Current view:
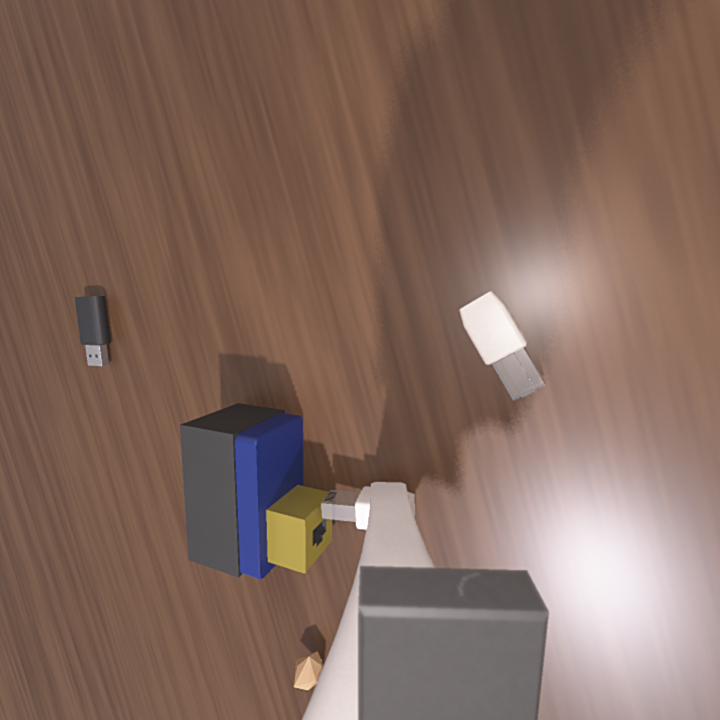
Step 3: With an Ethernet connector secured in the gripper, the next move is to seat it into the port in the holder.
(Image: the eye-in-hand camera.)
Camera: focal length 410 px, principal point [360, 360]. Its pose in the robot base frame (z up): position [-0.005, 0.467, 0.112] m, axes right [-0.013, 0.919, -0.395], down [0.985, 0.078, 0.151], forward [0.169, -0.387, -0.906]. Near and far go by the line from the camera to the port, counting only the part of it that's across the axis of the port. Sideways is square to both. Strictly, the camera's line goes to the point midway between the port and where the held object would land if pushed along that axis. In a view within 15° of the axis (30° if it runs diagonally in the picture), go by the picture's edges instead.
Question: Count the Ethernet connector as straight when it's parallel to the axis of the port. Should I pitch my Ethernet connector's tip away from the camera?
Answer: Yes.
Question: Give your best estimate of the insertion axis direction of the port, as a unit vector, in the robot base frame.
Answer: [0.00, -1.00, 0.00]
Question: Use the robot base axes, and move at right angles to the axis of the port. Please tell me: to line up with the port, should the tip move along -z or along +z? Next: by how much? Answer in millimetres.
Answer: +z, 4 mm
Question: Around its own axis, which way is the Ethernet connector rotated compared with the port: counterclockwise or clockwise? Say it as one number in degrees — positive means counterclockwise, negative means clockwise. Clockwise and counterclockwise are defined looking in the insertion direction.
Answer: 1
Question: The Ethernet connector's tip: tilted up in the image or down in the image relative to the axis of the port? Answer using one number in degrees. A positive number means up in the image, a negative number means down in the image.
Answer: -8
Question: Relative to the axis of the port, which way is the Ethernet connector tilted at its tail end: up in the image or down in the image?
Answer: Up
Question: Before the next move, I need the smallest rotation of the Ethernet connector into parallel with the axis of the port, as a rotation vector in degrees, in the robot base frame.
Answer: [8, 0, -4]
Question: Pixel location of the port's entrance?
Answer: [319, 531]
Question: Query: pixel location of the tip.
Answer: [326, 503]
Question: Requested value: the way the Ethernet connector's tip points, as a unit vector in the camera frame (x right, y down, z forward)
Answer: [-0.96, 0.01, 0.27]
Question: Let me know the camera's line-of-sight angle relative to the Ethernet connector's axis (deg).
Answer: 71 degrees
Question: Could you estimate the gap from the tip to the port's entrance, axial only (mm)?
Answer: 1 mm
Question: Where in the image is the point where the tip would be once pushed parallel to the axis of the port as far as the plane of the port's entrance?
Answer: [323, 502]
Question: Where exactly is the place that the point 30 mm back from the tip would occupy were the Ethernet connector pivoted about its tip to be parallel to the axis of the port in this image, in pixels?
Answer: [393, 519]
